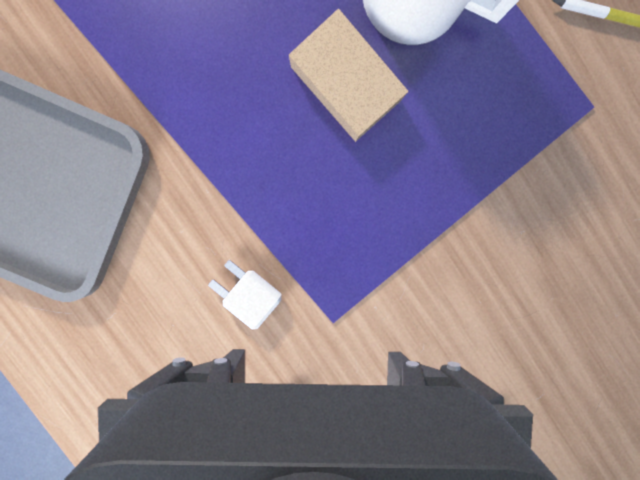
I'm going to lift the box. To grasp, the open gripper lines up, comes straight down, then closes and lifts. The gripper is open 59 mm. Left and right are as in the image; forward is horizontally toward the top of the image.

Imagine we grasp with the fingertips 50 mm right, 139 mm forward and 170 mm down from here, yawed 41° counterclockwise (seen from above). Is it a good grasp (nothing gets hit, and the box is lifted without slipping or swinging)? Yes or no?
Yes
